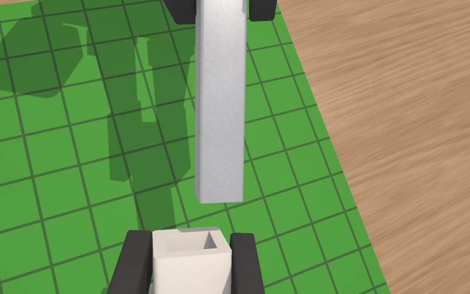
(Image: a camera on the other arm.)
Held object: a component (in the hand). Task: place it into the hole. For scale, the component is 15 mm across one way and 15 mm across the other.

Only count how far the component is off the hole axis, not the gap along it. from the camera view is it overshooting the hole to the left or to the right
to the right
